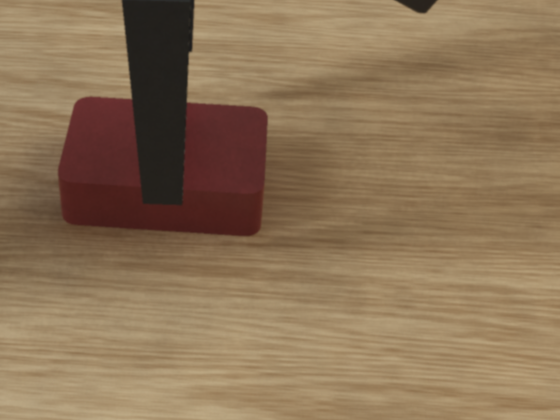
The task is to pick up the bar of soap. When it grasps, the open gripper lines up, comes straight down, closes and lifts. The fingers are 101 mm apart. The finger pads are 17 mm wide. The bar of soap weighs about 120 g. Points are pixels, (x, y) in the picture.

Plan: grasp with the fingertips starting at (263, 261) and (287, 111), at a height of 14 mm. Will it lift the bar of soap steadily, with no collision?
No.
